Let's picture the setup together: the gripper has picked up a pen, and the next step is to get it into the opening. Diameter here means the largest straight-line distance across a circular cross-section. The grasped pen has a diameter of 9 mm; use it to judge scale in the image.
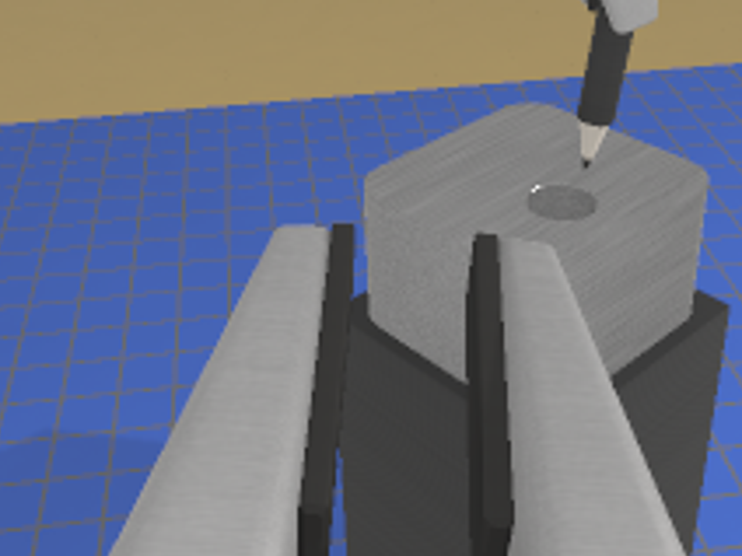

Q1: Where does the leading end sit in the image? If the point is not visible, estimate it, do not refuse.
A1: (584, 168)

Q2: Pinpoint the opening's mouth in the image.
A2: (561, 201)

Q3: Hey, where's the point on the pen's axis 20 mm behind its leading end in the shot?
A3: (600, 94)

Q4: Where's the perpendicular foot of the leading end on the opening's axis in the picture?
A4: (562, 186)

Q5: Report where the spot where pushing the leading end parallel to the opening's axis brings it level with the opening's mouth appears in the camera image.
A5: (583, 183)

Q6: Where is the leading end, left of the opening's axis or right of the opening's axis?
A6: Right

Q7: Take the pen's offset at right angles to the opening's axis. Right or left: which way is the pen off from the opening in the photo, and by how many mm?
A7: Right, 5 mm

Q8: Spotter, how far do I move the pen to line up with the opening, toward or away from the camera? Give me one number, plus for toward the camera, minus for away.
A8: +9 mm

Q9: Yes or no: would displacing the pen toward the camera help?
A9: Yes

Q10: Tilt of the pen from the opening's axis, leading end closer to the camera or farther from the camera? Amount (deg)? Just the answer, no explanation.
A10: 2 deg closer

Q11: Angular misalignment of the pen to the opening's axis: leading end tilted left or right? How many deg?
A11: 7 deg left

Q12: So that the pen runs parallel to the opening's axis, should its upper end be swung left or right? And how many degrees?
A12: 7 deg left
